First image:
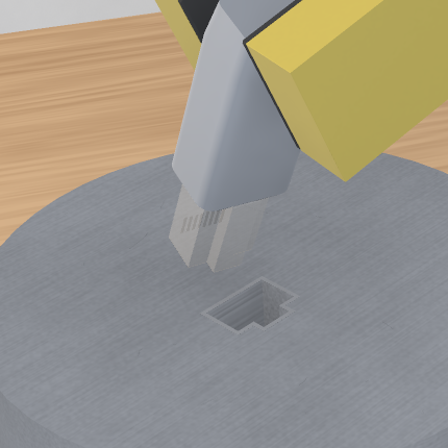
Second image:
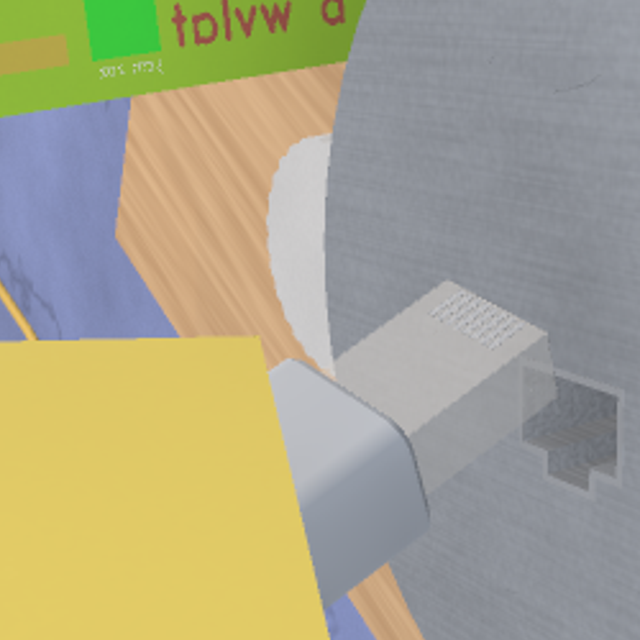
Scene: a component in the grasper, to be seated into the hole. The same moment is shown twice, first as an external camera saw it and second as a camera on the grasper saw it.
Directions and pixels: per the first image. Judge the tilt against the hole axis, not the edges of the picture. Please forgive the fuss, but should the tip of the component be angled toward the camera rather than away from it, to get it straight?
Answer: Yes

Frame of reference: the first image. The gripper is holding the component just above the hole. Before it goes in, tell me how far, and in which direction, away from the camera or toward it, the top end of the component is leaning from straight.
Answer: 15 degrees, toward the camera

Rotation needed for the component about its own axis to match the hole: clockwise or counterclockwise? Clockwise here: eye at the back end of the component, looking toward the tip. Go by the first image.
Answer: Counterclockwise

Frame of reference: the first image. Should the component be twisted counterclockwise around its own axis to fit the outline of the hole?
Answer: Yes

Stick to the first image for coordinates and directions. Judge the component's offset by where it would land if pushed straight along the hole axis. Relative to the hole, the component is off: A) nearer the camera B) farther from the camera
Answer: B
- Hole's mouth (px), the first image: (250, 304)
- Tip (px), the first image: (210, 244)
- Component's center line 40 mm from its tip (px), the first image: (266, 50)
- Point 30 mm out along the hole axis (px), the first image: (239, 134)
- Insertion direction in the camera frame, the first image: [0.03, 0.85, 0.52]
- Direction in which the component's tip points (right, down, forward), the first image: [-0.24, 0.68, 0.69]
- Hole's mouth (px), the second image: (568, 420)
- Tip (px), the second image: (503, 335)
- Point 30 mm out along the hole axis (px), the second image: (262, 509)
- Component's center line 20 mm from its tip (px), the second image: (312, 476)
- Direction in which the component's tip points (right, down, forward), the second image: [0.78, -0.58, 0.21]
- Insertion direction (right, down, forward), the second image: [0.88, -0.27, 0.38]
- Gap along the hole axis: 7.1 mm
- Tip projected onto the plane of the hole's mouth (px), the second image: (573, 317)
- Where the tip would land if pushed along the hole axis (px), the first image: (213, 281)

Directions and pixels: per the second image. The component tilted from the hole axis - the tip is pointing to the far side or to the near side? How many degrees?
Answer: Near side, 7°
